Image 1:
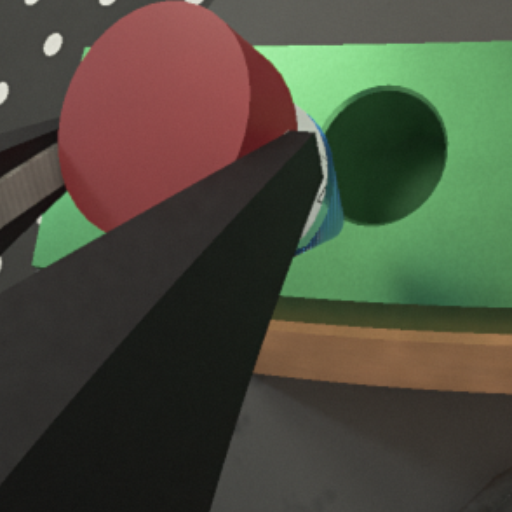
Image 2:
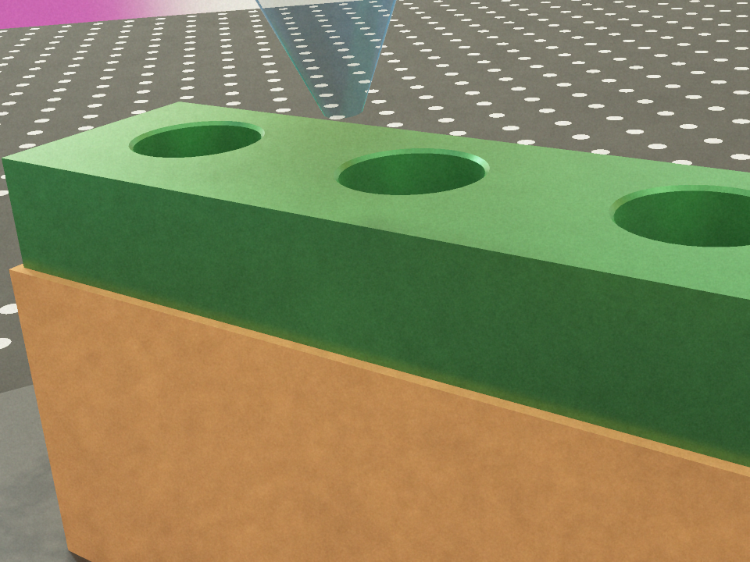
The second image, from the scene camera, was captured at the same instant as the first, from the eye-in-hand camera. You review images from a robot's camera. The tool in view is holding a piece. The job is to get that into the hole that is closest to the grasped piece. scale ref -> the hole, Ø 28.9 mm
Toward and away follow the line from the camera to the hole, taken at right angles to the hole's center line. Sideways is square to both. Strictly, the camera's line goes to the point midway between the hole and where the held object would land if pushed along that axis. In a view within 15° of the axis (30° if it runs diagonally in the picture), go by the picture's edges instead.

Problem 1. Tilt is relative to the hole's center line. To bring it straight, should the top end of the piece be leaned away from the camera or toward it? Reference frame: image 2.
Lean it 4 degrees away from the camera.
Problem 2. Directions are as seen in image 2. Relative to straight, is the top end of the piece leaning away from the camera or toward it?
It leans 4 degrees toward the camera.
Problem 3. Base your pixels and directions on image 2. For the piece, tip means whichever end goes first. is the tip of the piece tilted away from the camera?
yes
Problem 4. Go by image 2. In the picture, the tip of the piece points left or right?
right
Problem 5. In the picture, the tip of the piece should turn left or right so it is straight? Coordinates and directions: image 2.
left
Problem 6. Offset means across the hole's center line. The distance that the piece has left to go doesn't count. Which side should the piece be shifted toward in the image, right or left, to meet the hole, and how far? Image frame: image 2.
Right, 12 mm
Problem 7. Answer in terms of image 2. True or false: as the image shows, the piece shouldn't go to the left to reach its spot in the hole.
True
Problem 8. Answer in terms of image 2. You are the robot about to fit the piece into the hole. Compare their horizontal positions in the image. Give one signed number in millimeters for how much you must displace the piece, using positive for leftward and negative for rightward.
-12 mm
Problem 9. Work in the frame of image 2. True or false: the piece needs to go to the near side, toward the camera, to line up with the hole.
False
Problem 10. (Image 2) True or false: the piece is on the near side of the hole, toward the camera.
True
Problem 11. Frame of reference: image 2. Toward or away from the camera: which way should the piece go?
Away from the camera
